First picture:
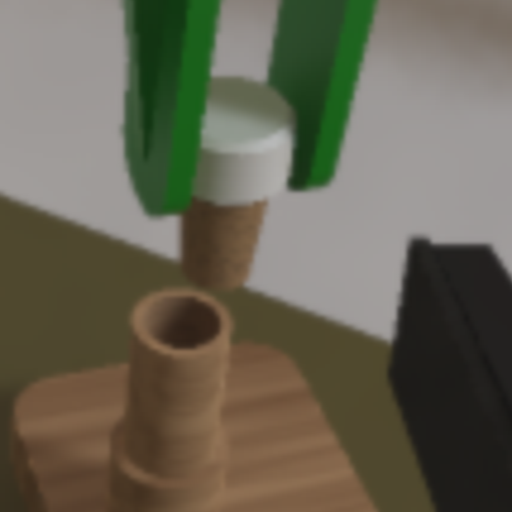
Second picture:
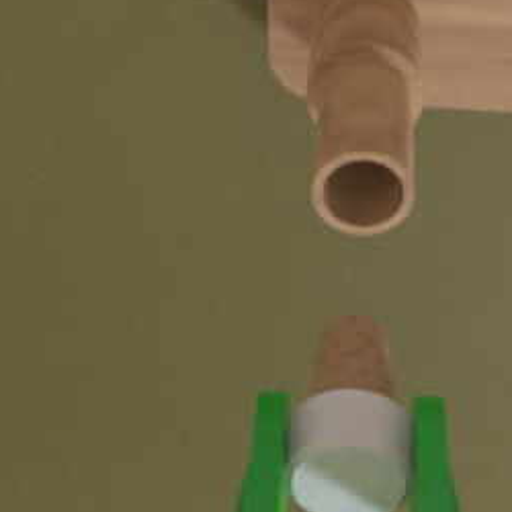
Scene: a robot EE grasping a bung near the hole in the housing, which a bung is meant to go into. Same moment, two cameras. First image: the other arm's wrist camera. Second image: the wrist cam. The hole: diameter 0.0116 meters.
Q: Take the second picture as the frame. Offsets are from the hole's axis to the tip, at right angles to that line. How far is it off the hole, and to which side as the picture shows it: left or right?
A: 1 mm to the left

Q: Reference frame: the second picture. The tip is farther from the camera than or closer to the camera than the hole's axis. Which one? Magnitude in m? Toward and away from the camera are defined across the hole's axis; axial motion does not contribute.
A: 0.011 m farther

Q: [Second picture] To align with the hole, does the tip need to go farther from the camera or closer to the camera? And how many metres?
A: 0.011 m closer
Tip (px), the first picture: (215, 267)
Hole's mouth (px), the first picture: (181, 321)
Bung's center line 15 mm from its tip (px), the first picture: (225, 178)
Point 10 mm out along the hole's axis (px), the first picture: (187, 269)
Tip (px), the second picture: (353, 340)
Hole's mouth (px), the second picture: (363, 194)
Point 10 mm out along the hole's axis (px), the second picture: (362, 237)
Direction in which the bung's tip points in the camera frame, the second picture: [0.02, -0.70, 0.72]
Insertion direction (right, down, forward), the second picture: [0.01, -0.69, 0.72]
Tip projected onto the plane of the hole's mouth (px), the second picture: (356, 252)
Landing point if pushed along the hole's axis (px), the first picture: (203, 371)
